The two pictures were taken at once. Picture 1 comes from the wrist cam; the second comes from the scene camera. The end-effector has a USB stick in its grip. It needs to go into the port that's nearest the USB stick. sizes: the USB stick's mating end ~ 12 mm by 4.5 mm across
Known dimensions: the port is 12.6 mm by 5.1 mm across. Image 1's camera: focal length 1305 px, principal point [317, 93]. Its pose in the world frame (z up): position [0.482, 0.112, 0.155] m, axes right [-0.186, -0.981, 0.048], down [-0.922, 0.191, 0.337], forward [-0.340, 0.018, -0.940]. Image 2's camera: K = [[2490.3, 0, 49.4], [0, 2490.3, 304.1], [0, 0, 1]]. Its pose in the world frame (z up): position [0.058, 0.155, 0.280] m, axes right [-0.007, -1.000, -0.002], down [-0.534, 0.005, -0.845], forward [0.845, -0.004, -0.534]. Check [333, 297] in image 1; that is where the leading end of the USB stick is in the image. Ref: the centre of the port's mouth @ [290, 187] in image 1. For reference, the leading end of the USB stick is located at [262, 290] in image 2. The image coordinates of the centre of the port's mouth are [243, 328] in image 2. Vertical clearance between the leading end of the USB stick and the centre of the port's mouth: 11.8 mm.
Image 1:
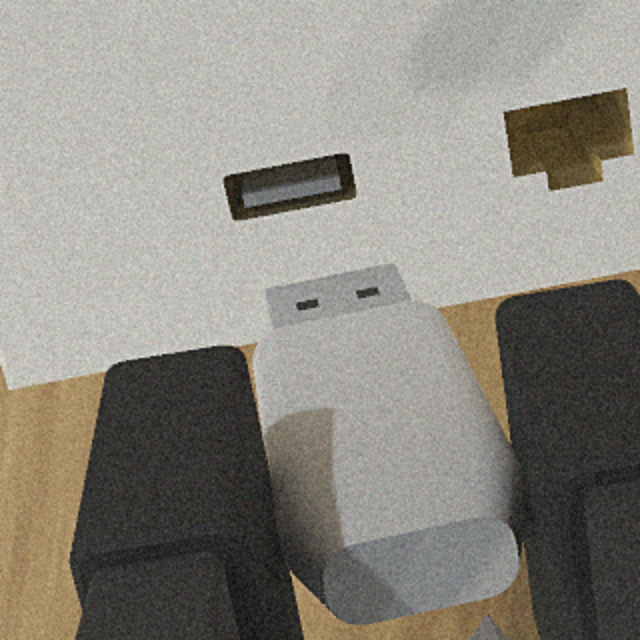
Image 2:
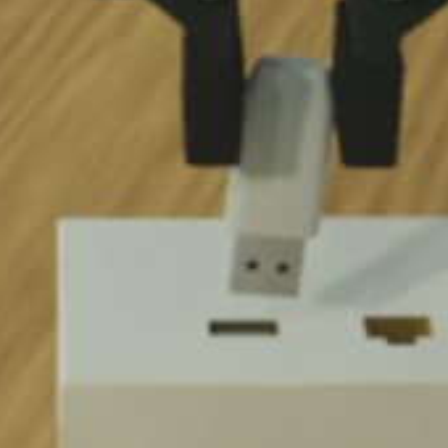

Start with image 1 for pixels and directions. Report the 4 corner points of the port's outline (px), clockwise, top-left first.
[221, 176], [349, 151], [358, 198], [232, 222]

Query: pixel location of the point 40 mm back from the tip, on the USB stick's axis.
[414, 548]

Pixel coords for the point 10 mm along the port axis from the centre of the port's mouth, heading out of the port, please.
[293, 232]

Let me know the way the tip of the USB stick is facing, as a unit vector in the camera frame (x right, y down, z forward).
[-0.11, -0.23, 0.97]

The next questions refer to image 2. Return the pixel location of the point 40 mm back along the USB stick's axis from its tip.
[291, 76]

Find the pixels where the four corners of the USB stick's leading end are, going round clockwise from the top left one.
[227, 282], [296, 287], [298, 299], [229, 293]

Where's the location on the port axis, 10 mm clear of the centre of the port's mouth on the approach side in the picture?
[245, 280]

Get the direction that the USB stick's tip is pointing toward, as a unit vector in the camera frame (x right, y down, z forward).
[-0.08, 0.89, 0.45]

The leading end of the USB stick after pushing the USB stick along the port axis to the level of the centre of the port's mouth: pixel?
[259, 347]

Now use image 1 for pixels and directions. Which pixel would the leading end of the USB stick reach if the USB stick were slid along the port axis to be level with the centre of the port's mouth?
[326, 239]

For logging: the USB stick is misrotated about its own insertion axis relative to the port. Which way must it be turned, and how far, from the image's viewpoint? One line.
counterclockwise 1.6 degrees

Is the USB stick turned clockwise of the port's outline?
Yes.

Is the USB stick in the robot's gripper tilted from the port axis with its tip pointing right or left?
left

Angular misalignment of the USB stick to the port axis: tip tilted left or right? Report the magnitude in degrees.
left, 4.2 degrees

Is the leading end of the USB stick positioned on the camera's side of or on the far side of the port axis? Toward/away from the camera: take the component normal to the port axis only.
far side

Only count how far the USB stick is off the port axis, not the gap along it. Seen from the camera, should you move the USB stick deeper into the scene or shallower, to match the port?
Shallower

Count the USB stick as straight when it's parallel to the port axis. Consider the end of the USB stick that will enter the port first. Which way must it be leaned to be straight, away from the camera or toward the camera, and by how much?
Toward the camera, 5.9°

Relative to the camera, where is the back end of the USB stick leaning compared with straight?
Toward the camera
